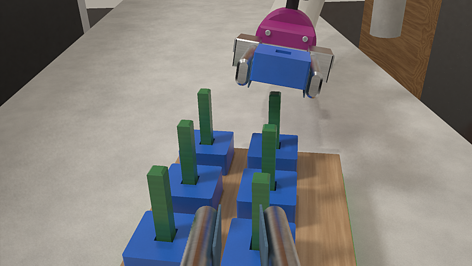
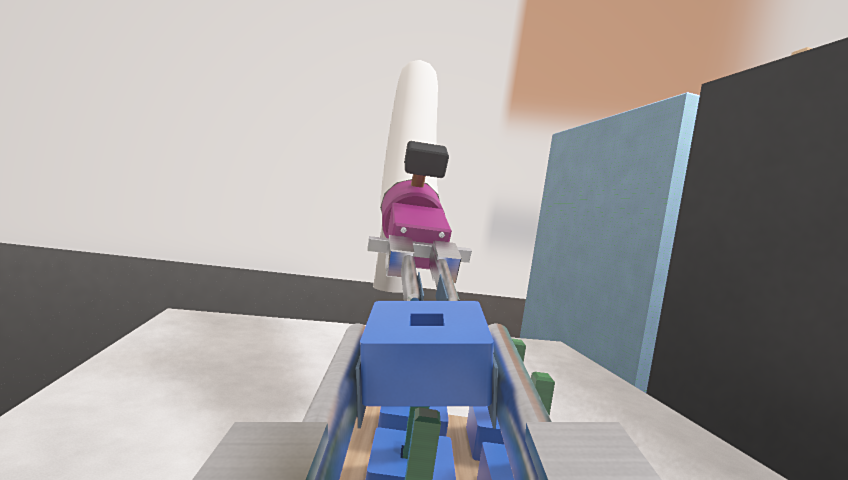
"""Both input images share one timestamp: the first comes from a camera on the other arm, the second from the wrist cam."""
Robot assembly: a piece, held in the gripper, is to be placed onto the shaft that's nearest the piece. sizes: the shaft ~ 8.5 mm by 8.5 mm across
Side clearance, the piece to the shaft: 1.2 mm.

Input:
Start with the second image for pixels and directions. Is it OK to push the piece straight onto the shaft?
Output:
Not yet. Tilt the piece's upper end 8 degrees right and 7 degrees away from the camera, pivoting on its lower end. Shift the piece 2.3 mm right and 1.7 mm toward the camera. Then push it straight on.
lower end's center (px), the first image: (278, 78)
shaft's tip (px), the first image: (275, 92)
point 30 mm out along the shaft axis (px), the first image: (276, 52)
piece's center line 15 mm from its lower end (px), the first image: (282, 58)
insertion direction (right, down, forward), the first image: [0.01, 0.88, 0.47]
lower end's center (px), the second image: (426, 374)
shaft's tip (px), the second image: (428, 412)
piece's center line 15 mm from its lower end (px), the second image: (426, 331)
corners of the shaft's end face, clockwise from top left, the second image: (419, 407), (436, 409), (437, 418), (419, 415)
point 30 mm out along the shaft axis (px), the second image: (441, 323)
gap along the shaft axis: 11.7 mm
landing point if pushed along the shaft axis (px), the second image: (421, 409)
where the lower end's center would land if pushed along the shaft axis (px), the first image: (277, 93)
